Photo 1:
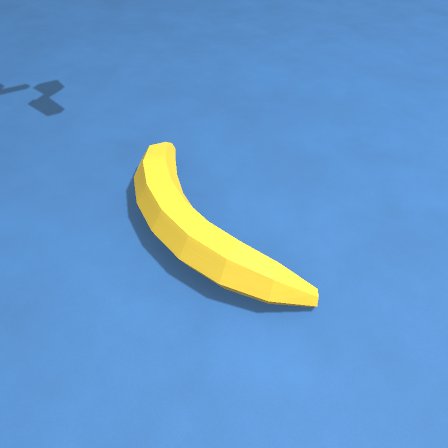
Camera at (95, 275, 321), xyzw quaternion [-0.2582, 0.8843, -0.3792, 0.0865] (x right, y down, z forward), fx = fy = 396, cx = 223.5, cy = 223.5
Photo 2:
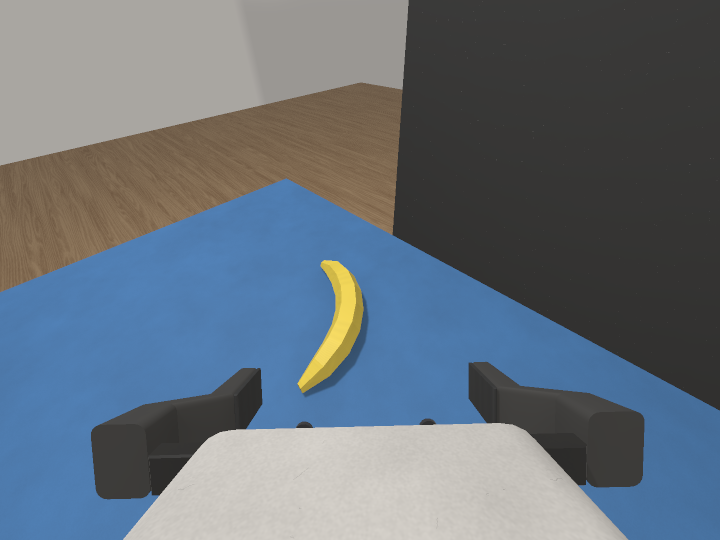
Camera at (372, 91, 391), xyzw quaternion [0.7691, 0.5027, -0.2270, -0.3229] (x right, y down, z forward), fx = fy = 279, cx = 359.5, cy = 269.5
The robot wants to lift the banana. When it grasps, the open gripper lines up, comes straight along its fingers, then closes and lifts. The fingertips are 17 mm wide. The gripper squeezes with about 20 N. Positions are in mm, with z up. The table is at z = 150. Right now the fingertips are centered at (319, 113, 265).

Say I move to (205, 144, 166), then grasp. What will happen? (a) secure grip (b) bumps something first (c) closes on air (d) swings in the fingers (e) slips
a
